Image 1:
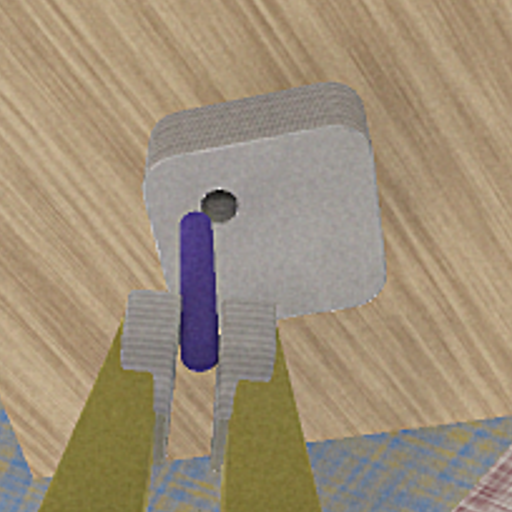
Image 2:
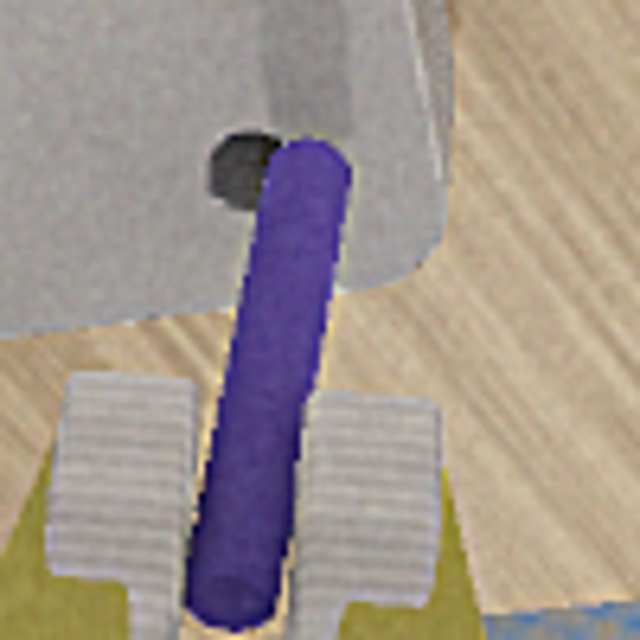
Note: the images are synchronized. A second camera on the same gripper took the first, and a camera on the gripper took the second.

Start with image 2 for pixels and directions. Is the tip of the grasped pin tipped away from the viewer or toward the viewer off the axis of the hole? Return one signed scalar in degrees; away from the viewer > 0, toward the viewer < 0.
-3
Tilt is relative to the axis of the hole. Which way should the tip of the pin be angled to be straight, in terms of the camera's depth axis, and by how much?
Away from the camera, 3°
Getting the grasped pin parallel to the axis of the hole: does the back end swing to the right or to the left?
right
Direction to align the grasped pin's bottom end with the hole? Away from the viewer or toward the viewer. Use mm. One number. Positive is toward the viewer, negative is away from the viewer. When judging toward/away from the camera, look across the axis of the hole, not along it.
-3
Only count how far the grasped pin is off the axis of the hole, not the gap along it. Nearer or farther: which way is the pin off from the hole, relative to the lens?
Nearer
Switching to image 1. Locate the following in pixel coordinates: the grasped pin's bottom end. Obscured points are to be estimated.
(195, 224)
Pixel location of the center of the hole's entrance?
(219, 207)
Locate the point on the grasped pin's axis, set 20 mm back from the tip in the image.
(197, 278)
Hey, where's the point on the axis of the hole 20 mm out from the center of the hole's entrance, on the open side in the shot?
(217, 264)
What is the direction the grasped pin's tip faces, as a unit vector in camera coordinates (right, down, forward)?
[0.03, -0.62, 0.79]
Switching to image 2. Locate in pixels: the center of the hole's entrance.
(252, 174)
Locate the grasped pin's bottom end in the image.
(310, 168)
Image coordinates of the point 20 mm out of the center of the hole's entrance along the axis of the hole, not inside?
(229, 336)
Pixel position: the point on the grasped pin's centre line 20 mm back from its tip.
(276, 346)
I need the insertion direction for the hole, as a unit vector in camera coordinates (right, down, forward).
[0.13, -0.70, 0.70]
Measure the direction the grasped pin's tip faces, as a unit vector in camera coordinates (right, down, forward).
[0.17, -0.74, 0.65]
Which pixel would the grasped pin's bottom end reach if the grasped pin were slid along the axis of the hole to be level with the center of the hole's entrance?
(312, 149)
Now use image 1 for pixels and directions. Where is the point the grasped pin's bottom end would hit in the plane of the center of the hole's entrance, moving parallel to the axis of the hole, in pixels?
(196, 217)
